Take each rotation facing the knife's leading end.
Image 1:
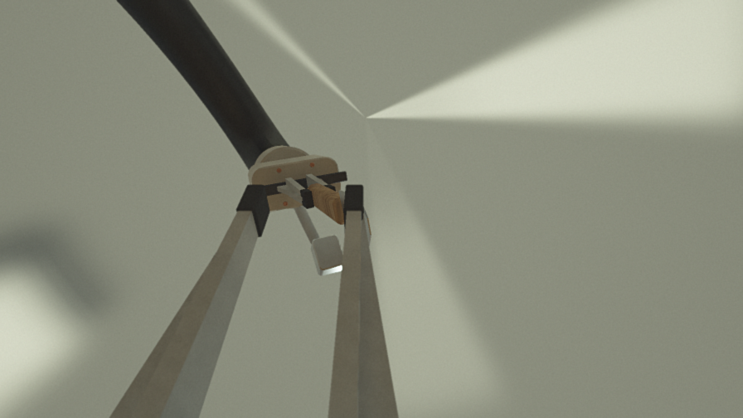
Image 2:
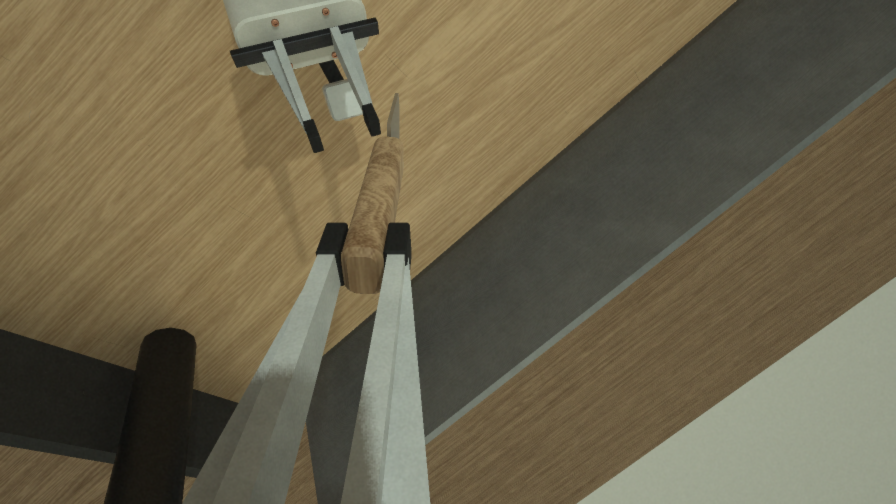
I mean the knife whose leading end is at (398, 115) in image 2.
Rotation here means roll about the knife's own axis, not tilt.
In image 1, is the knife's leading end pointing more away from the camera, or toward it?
toward

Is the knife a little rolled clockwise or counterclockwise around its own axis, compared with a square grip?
counterclockwise
